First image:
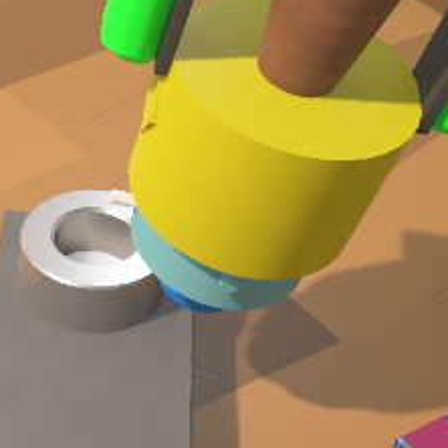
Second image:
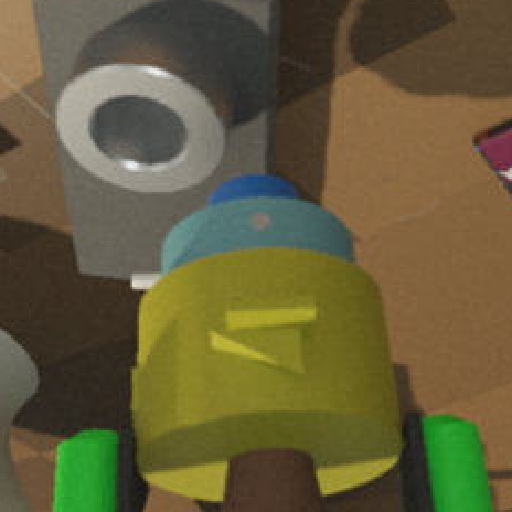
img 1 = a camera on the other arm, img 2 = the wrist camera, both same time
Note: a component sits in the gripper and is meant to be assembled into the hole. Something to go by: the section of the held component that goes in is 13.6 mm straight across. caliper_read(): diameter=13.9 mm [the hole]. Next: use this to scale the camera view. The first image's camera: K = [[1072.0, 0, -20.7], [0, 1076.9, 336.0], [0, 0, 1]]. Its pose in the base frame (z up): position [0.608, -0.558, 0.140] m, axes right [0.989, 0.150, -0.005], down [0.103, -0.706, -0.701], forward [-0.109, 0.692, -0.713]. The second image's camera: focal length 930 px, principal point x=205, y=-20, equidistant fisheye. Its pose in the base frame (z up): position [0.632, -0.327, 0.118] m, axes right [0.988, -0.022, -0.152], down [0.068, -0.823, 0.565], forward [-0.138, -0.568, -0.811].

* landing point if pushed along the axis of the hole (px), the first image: x=197, y=287
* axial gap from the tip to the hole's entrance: 1.4 mm
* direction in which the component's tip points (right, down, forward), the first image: [-0.15, 0.61, 0.78]
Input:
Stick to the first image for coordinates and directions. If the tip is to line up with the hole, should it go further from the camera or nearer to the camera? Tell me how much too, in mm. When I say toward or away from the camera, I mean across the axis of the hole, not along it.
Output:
further, 9.5 mm
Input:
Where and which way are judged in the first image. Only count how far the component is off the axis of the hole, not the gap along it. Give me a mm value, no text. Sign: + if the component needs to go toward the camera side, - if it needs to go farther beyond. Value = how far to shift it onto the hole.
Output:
-9.5
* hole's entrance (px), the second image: x=139, y=134
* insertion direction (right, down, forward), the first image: [0.01, 0.70, 0.71]
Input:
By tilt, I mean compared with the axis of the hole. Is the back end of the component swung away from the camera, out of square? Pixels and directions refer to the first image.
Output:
No
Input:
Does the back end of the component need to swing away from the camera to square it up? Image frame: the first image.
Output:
Yes
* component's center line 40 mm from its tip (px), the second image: x=269, y=455
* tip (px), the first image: x=198, y=281
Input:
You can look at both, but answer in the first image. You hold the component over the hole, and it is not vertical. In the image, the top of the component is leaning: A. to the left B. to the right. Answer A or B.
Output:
B
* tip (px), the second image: x=254, y=200
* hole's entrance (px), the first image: x=96, y=235
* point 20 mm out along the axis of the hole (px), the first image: x=105, y=134
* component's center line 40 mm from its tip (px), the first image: x=294, y=77
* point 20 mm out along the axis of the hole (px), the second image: x=107, y=241
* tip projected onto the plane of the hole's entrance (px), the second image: x=255, y=194
